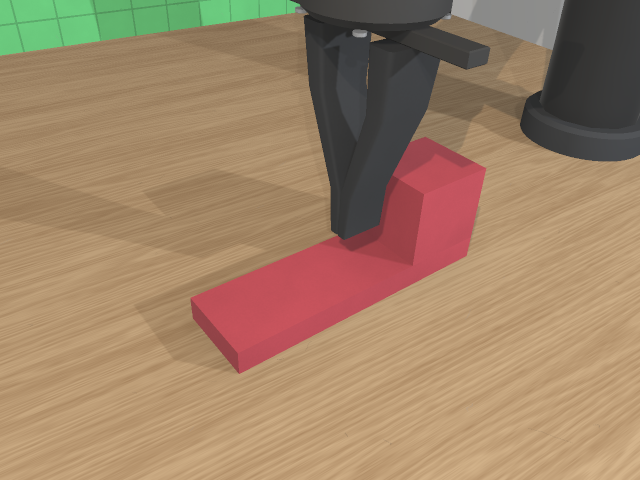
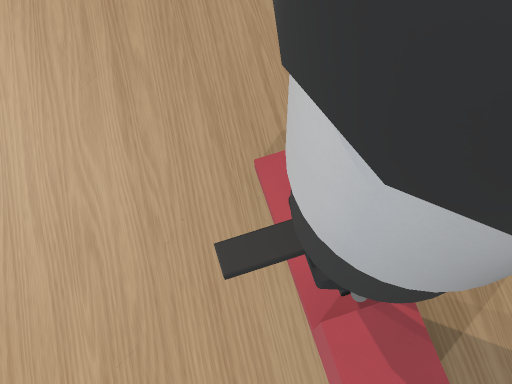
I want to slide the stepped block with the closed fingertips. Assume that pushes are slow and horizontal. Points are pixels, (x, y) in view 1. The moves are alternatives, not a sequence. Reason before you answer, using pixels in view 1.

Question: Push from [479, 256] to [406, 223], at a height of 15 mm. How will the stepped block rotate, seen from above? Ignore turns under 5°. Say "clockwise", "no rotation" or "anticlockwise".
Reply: Center of mass: [380, 236]
Looking along the push, its line passes 24 mm right of the center of mass.
Pushing on the right turns it counterclockwise.
Answer: anticlockwise

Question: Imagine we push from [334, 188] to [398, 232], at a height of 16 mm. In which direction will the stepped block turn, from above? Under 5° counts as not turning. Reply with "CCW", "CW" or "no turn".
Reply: Center of mass: [380, 236]
Looking along the push, its line passes 13 mm left of the center of mass.
Pushing on the left turns it clockwise.
Answer: CW

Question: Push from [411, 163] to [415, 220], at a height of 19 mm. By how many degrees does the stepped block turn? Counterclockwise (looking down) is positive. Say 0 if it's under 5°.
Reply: Center of mass: [380, 236]
Looking along the push, its line passes 18 mm left of the center of mass.
Pushing on the left turns it clockwise.
Answer: -24

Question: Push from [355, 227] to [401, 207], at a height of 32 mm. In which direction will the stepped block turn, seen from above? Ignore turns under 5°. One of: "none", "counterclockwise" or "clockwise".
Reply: Center of mass: [380, 236]
Looking along the push, its line passes 1 mm left of the center of mass.
That leaves almost no lever to turn it.
Answer: none

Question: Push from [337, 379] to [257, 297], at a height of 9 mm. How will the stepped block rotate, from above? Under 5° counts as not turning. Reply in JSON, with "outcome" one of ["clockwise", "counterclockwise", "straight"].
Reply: Center of mass: [380, 236]
Looking along the push, its line passes 69 mm left of the center of mass.
Pushing on the left turns it clockwise.
Answer: {"outcome": "clockwise"}
